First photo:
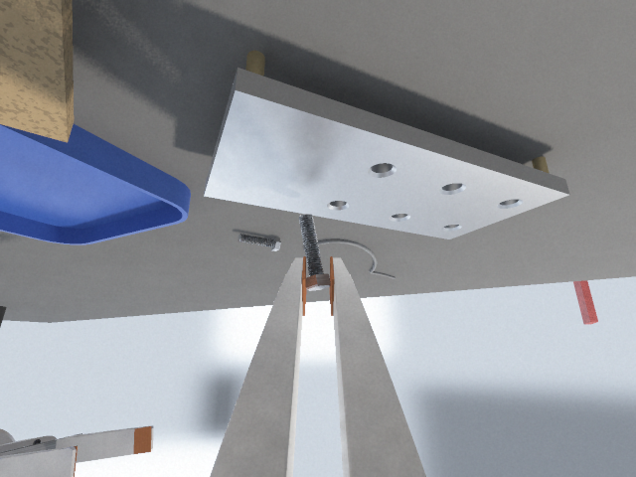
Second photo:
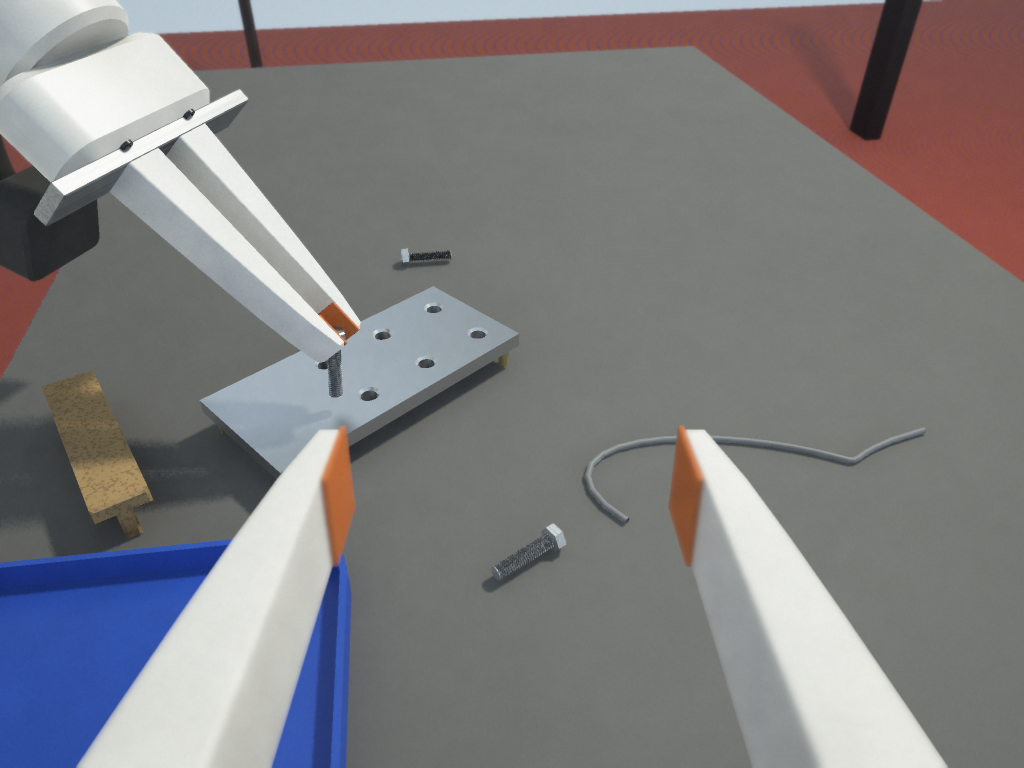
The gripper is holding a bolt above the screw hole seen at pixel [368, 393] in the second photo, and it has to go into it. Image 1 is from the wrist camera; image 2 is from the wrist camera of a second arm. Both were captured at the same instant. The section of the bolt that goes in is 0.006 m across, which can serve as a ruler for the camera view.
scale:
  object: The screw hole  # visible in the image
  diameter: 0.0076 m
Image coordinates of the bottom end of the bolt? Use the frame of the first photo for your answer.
(305,216)

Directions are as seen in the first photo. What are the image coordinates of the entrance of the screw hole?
(338,205)

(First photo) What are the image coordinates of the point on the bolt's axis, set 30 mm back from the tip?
(318,287)

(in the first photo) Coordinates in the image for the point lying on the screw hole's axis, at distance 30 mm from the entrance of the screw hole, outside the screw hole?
(339,272)

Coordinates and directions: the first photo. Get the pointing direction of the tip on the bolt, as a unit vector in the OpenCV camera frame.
[-0.18, -0.93, 0.31]

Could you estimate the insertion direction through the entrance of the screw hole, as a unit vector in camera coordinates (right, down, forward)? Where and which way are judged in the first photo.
[0.00, -0.95, 0.32]

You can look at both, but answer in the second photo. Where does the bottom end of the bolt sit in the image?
(336,394)

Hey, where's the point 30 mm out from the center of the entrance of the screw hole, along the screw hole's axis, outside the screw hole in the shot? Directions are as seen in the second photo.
(360,338)

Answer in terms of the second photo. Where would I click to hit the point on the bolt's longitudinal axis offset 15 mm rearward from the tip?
(334,363)

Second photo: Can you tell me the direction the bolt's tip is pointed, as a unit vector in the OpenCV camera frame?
[-0.06, 0.88, 0.47]

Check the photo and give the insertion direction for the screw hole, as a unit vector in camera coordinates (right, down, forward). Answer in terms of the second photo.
[0.00, 0.79, 0.62]

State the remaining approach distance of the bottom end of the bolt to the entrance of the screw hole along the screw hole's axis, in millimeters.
8.1 mm

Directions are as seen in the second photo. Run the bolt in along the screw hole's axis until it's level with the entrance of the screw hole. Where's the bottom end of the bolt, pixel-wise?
(338,409)

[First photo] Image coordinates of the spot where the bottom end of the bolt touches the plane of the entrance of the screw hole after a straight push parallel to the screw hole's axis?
(305,198)

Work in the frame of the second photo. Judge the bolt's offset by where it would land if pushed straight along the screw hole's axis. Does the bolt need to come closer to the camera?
No.

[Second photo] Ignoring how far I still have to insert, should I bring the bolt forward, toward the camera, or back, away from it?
I should bring it back.

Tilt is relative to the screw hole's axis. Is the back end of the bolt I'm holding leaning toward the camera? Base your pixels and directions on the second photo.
No.

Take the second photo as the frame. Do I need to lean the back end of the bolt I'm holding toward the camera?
Yes.

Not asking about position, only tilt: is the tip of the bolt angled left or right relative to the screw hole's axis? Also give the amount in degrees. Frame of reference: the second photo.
Left, 5.8°

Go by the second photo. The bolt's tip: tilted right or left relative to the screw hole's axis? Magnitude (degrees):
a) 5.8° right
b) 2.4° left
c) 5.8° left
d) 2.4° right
c

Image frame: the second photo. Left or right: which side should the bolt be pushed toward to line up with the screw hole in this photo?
right

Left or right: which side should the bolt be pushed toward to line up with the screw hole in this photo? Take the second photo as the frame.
right
